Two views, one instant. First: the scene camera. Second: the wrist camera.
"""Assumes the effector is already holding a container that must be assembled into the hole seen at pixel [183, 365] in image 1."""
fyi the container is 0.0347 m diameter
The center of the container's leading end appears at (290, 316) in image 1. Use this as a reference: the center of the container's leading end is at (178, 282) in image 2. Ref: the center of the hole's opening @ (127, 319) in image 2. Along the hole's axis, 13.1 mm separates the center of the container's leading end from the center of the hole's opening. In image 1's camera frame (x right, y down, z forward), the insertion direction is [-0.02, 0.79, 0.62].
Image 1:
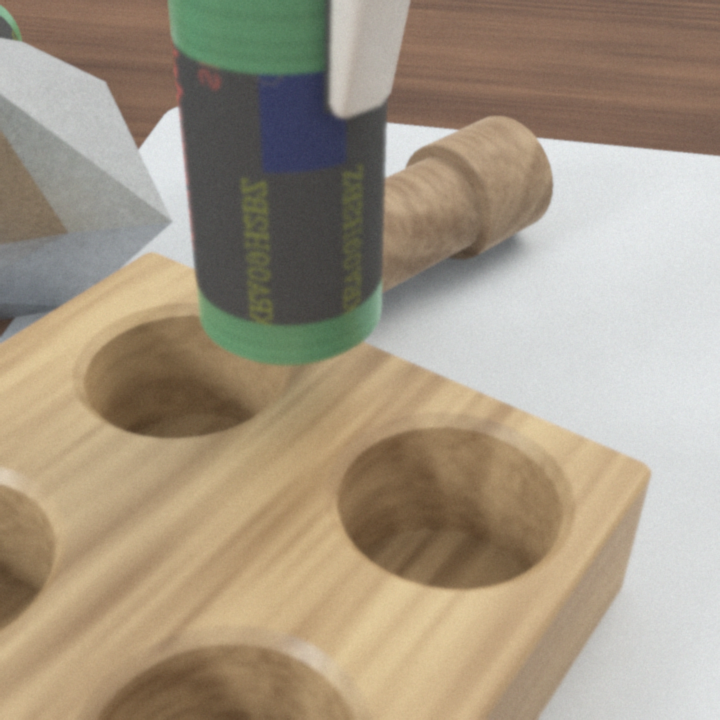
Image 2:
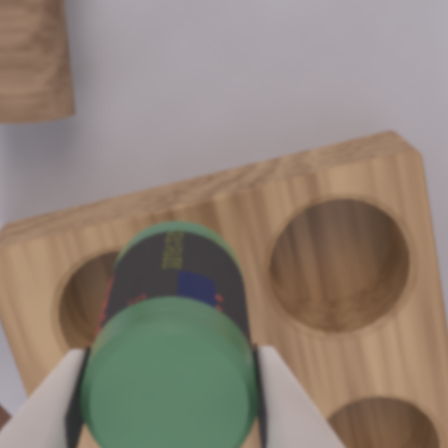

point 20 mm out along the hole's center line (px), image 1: (175, 282)
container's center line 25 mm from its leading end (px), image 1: (286, 203)
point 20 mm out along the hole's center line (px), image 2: (121, 346)
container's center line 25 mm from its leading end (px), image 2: (175, 317)
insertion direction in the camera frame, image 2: [-0.01, -0.39, 0.92]
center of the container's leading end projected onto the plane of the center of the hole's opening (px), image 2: (179, 267)
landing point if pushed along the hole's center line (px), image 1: (291, 369)
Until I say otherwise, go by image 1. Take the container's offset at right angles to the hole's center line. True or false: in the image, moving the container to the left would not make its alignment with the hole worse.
True
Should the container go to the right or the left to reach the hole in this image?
The left
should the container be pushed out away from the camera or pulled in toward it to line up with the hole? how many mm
pushed out away from the camera, 3.5 mm
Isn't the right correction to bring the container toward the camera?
No
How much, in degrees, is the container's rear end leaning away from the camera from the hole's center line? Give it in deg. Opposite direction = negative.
-1
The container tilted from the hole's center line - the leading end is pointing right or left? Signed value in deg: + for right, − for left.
1
